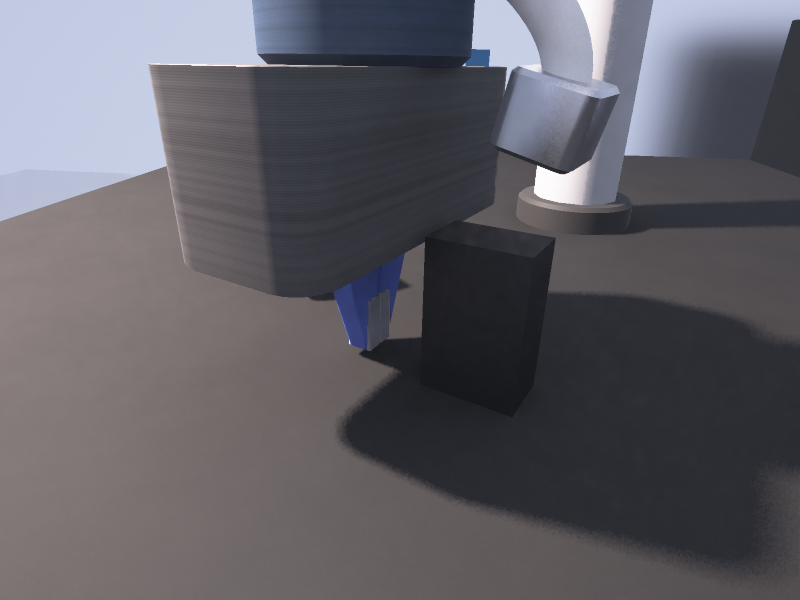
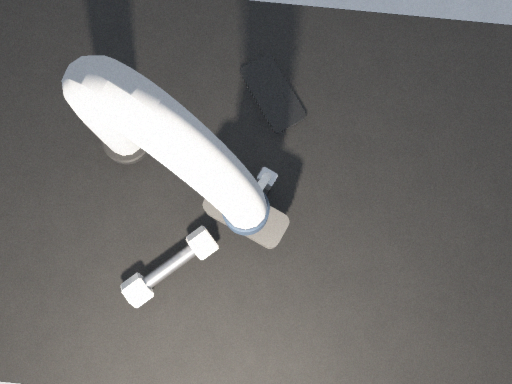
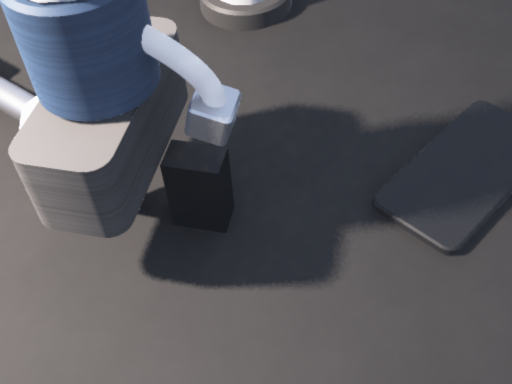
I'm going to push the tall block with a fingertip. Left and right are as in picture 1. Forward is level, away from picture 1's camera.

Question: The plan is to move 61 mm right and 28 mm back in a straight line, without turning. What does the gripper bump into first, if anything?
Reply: The tall block
